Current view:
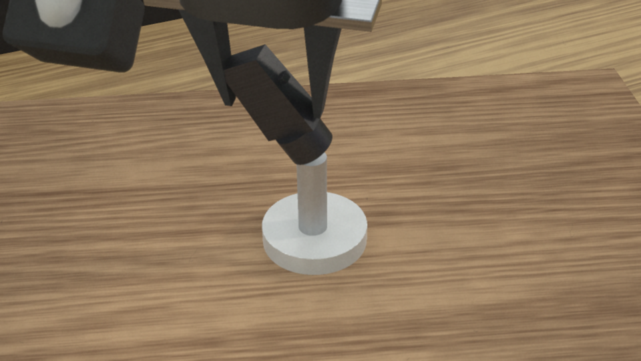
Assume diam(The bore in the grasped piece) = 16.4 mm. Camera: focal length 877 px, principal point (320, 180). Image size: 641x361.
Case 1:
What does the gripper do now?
Tilt the grasped piece's back end 32 degrees to the right, pivoting on its bottom. Move the grasped piece 1 mm to the left and 4 mm further from the camera. Then slide it straight on.
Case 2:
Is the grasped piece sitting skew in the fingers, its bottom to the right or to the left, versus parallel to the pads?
right
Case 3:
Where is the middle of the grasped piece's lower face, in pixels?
(312, 147)
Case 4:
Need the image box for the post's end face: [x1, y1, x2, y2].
[296, 148, 326, 166]
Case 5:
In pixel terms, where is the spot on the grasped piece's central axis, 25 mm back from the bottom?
(284, 112)
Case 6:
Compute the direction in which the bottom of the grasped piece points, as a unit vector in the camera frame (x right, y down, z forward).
[0.54, 0.67, 0.51]
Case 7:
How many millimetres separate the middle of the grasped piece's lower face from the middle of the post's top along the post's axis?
9 mm
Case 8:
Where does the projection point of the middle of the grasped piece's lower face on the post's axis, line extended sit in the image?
(311, 142)
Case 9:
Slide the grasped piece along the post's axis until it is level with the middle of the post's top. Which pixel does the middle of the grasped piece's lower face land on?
(312, 162)
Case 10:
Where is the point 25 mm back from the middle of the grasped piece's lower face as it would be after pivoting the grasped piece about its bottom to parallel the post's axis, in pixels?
(311, 105)
